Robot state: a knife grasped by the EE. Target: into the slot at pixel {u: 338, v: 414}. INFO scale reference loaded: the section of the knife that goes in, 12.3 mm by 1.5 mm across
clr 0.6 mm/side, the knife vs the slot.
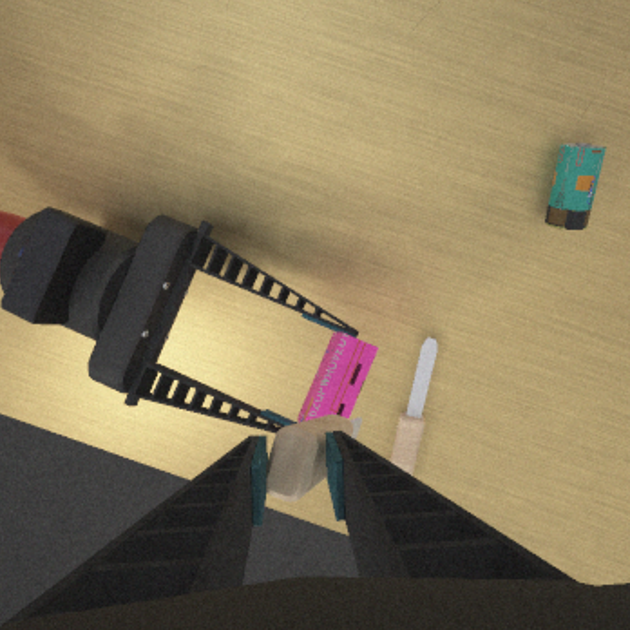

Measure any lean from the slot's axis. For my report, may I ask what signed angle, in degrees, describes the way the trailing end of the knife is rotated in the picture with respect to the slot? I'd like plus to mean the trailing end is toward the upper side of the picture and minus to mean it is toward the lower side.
+6°
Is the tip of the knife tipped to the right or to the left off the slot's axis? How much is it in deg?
16° right
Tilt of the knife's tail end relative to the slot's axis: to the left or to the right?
Left
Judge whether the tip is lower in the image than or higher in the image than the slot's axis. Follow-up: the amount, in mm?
4.9 mm lower
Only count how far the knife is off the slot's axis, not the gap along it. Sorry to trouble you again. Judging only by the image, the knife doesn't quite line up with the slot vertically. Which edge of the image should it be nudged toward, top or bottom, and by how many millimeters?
Top, 4.9 mm
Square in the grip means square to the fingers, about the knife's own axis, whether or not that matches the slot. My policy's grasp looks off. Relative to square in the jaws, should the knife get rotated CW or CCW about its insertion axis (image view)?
CCW
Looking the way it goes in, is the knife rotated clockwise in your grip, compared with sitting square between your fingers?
Yes
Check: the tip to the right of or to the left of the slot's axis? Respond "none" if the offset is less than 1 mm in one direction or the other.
Right
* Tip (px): (359, 426)
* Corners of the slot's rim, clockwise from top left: (341, 403), (345, 404), (336, 426), (332, 424)
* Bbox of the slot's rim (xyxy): [332, 403, 345, 426]
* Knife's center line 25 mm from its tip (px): (352, 430)
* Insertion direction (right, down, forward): [-0.08, -0.01, 1.00]
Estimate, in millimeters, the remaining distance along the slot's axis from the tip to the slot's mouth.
Hard to tell from nearly end-on: about 0 to 28 mm. A side view would help.
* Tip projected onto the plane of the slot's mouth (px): (357, 423)
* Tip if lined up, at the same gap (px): (340, 418)
